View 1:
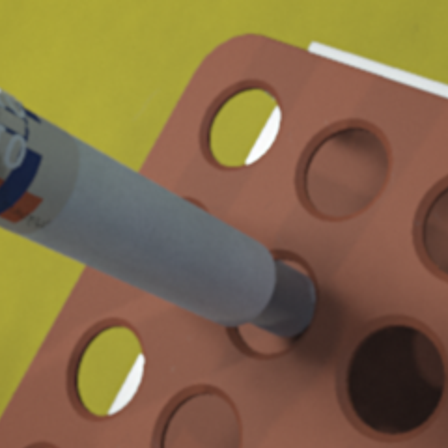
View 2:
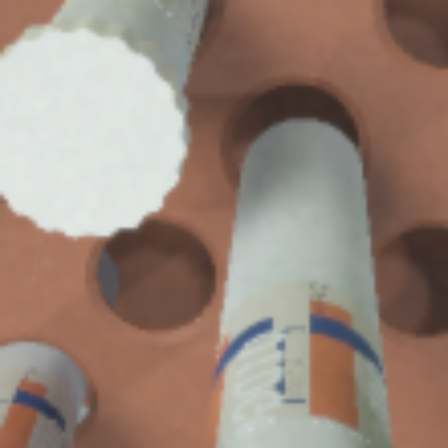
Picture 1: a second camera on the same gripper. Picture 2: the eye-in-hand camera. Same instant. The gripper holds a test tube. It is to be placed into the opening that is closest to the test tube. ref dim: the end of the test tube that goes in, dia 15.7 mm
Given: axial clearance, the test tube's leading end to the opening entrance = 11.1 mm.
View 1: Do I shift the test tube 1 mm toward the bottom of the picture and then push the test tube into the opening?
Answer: Yes. It's already straight, so go ahead.
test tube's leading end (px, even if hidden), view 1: [240, 283]
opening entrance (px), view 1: [269, 303]
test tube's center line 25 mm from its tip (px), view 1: [152, 238]
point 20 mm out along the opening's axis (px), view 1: [206, 271]
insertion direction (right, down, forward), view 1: [0.59, 0.41, 0.70]
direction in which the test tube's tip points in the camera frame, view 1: [0.59, 0.41, 0.70]
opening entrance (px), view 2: [295, 150]
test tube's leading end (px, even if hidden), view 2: [302, 176]
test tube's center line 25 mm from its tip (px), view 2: [301, 251]
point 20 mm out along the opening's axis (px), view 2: [293, 202]
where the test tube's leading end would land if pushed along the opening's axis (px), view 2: [302, 148]
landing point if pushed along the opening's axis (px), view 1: [274, 300]
